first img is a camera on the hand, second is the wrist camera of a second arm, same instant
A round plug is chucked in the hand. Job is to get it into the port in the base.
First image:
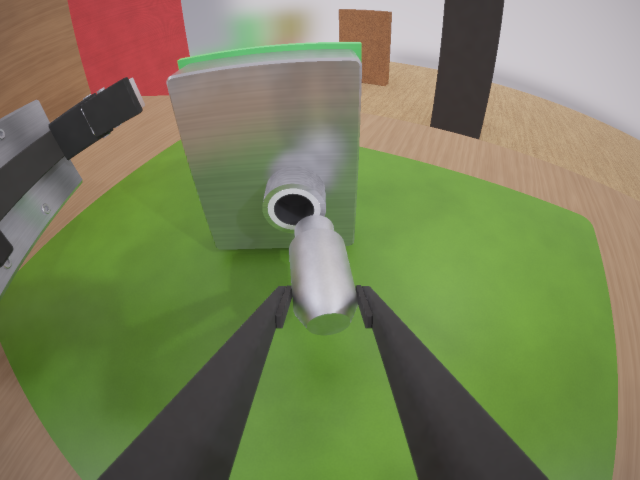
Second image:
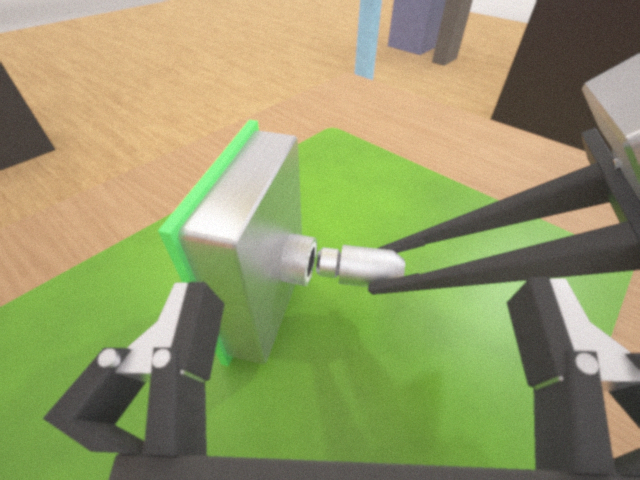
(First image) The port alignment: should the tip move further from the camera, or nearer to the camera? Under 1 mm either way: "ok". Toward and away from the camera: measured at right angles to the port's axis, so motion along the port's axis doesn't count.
Nearer
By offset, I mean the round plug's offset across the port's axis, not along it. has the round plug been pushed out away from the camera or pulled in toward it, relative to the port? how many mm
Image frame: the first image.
pushed out away from the camera, 7.5 mm
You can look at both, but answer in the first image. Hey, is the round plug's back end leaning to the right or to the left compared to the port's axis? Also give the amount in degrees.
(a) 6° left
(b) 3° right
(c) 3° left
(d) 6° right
d
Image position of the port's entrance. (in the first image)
(294, 210)
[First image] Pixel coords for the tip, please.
(313, 226)
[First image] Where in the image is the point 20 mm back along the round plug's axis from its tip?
(318, 259)
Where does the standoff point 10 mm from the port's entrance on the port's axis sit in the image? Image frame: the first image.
(292, 225)
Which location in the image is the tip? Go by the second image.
(317, 261)
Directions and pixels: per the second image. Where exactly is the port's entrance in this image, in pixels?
(311, 261)
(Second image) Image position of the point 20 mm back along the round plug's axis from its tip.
(351, 265)
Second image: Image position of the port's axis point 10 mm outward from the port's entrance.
(328, 265)
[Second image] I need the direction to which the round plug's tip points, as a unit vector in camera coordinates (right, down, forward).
[-0.99, -0.11, 0.08]
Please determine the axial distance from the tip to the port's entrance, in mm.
1.6 mm
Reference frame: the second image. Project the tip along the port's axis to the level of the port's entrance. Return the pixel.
(314, 260)
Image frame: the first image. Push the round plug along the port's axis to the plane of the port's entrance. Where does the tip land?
(313, 223)
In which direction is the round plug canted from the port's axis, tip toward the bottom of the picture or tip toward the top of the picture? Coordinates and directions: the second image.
Down
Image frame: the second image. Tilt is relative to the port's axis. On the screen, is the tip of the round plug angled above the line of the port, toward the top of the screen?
No
